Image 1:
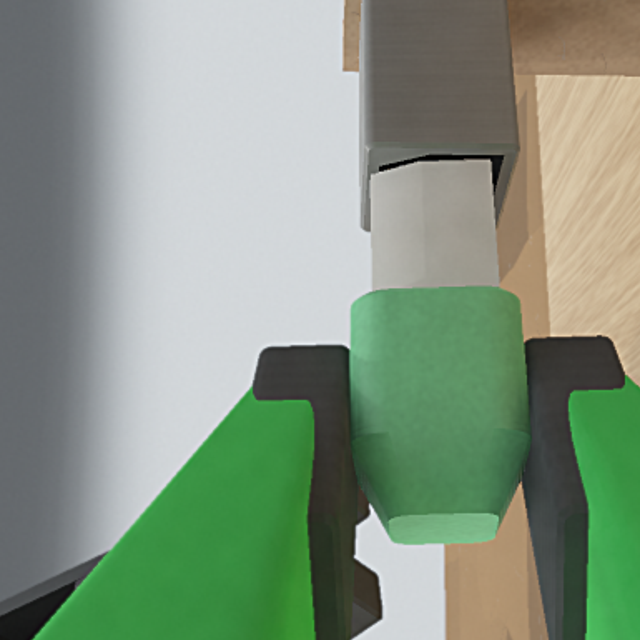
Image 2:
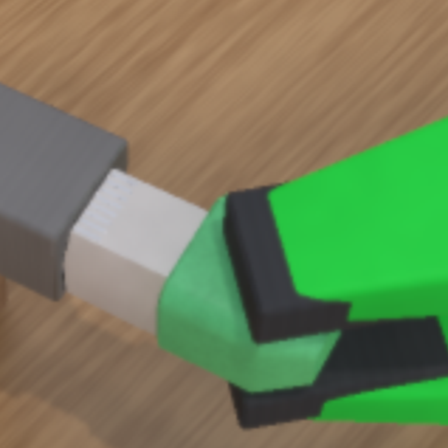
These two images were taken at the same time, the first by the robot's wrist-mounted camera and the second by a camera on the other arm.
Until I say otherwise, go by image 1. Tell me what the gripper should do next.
Twist the held workpiece 5 deg clockwise, as seen from its back end. Move the held workpiece 0.6 mm right. Then guide it straight in.
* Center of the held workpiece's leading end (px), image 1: (429, 197)
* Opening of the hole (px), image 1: (435, 193)
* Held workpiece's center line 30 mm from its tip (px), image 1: (441, 492)
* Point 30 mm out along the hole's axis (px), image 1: (449, 489)
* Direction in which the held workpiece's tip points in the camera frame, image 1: [-0.03, -0.86, 0.51]
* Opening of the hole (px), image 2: (93, 223)
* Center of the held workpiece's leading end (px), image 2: (92, 223)
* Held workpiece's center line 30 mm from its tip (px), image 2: (308, 325)
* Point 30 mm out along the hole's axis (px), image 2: (307, 325)
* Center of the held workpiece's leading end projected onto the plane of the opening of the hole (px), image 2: (91, 223)
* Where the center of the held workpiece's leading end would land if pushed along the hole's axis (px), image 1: (429, 195)
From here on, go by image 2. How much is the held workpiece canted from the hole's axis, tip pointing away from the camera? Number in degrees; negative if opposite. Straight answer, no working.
0
